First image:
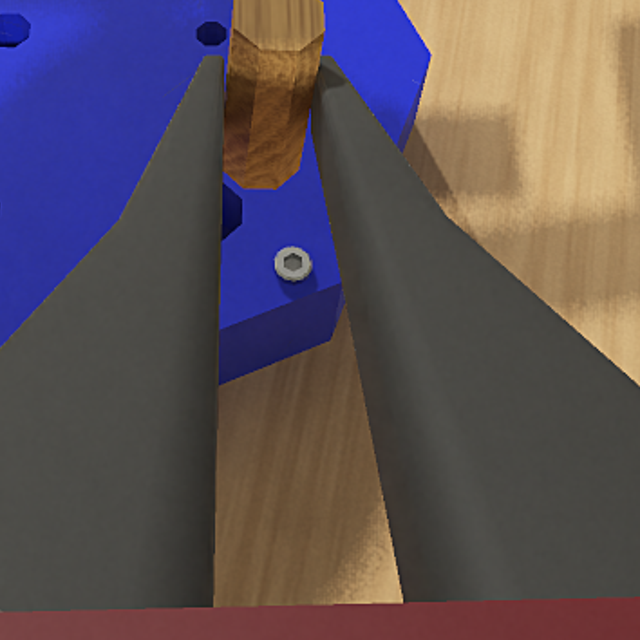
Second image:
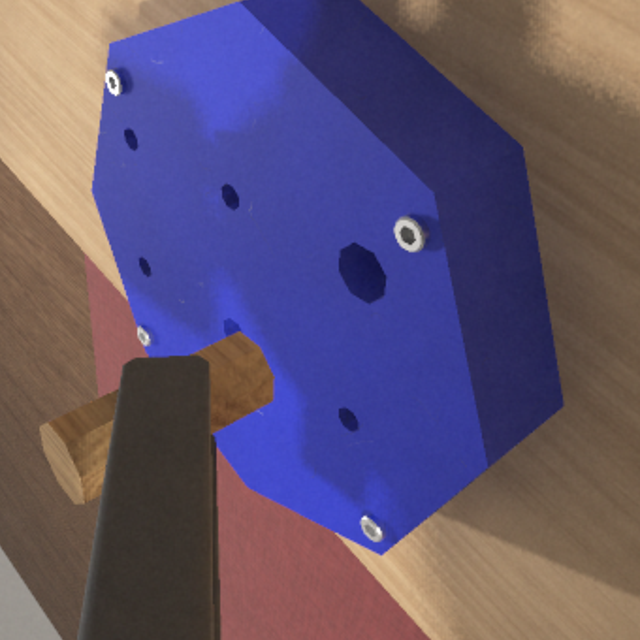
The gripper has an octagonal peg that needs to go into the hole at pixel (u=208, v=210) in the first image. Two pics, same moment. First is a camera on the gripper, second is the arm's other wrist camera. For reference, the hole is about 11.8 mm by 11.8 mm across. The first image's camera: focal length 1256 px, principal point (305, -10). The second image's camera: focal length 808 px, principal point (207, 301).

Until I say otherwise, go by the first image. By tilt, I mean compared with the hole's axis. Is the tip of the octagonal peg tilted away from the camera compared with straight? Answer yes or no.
no
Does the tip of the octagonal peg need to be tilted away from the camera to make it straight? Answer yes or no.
yes
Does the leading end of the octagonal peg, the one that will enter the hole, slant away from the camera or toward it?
toward
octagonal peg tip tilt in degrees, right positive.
-1.9
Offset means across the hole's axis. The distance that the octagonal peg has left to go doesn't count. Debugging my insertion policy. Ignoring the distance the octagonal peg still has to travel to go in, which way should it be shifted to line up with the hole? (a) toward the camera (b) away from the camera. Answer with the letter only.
b
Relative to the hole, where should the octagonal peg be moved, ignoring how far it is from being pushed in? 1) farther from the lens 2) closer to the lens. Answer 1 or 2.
1
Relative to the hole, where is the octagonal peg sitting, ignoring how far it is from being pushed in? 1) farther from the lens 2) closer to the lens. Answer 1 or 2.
2
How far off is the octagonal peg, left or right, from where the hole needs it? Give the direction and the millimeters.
7.6 mm right
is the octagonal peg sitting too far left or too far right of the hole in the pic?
too far right
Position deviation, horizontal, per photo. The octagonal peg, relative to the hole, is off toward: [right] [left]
Right
